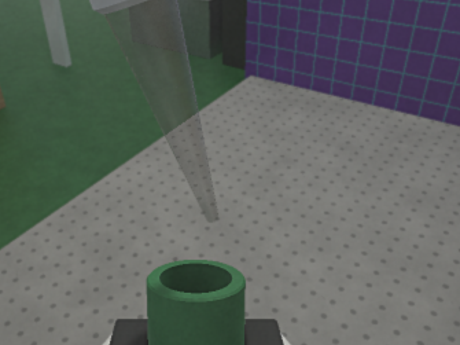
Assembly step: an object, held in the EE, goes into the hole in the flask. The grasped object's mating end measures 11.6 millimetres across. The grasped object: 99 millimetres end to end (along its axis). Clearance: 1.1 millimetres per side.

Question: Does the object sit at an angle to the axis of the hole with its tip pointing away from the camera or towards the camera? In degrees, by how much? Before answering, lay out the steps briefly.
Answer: If it were straight, the object would be seen about 73° from end-on
It's seen about 60° from end-on
Its back end leans 73 - 60 = 13° towards the camera, so its tip points away from the camera
Answer: 13° away

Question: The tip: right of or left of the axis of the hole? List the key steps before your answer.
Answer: Tip at [213, 219], hole at [195, 277]
Gap along the axis ≈ 11.0 mm
Pushed straight in, it lands at [212, 273]
Its miss has a component of 17.2 px right
Scale that way ≈ 5.2 px/mm
Offset = 17.2 / 5.2 = 3.3 mm
Answer: right

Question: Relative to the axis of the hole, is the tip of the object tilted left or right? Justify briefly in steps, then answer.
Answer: Tip at [213, 219]
30 mm back along its center line: [161, 67]
If it were straight, that would be at [213, 54]
The difference has a component of 50.8 px left
At about 5.91 px/mm, that's 50.8 / 5.91 = 8.6 mm
Its back end leans asin(8.6 / 30) = 17° that way, so its tip points right
Answer: right
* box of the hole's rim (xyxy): [159, 263, 232, 293]
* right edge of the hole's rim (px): [232, 277]
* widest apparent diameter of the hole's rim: 73 px
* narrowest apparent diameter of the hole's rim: 30 px
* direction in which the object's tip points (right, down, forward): [0.31, 0.85, 0.42]
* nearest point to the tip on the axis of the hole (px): [195, 222]
